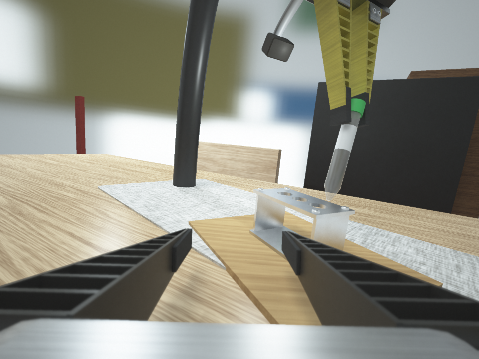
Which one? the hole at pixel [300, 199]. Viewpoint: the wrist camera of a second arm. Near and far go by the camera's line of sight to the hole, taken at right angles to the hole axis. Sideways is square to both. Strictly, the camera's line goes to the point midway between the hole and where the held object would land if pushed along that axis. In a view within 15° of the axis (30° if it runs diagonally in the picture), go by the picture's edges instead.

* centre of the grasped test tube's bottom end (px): [328, 200]
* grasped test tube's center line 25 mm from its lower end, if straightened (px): [332, 174]
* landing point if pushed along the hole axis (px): [328, 201]
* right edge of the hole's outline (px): [308, 200]
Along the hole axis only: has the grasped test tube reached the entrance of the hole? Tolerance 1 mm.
yes
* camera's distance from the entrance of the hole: 21.8 cm
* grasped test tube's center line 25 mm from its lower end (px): [335, 175]
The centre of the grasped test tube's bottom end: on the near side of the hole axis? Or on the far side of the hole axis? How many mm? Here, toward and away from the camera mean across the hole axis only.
Unclear from this view: somewhere between 3.0 mm to the near side and 14.0 mm to the far side. A closer look or another angle would help.
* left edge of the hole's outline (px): [291, 197]
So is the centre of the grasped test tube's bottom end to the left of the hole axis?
no
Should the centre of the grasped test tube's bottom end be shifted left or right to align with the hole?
left
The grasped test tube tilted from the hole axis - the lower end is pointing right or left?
left
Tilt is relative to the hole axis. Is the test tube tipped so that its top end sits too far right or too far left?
right
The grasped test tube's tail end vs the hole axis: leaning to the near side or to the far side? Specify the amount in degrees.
far side, 18°
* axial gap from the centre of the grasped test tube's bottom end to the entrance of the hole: 0.7 mm
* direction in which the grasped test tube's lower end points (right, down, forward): [-0.31, 0.95, -0.09]
